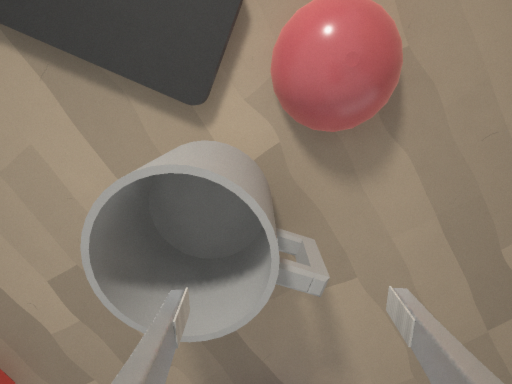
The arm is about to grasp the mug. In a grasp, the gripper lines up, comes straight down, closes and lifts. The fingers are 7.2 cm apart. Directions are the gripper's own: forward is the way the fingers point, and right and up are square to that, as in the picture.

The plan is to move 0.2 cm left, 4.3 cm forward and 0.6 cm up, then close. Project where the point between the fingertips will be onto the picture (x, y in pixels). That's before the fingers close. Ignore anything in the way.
(274, 233)

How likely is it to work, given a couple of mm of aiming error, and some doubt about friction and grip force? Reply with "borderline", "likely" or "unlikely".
likely
